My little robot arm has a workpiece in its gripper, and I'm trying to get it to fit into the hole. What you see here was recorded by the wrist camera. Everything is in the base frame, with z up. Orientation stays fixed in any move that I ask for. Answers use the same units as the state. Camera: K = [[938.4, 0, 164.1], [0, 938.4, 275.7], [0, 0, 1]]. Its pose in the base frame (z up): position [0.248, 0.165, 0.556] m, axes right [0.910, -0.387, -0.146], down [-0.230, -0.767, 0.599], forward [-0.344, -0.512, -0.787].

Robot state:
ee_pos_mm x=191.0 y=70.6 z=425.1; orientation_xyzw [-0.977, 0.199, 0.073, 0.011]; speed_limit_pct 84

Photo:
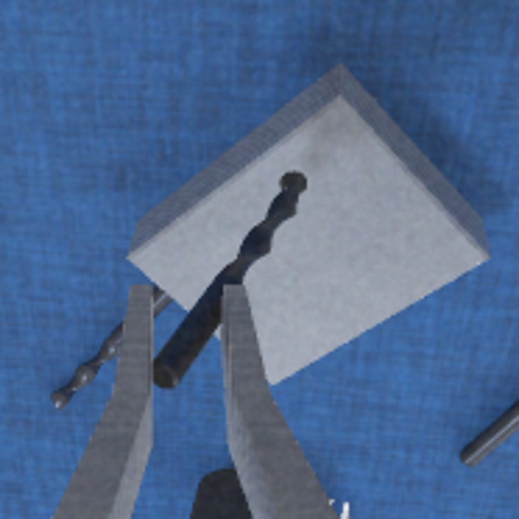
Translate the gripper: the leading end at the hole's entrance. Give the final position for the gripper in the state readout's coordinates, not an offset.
x=189.9 y=68.4 z=416.1
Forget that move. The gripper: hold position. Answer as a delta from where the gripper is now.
x=0.0 y=0.0 z=0.0
